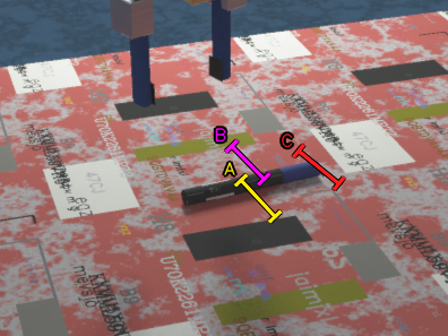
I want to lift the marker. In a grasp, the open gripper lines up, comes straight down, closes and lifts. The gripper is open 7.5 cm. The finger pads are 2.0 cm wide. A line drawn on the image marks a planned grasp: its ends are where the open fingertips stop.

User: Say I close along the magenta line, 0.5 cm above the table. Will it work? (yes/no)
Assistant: no
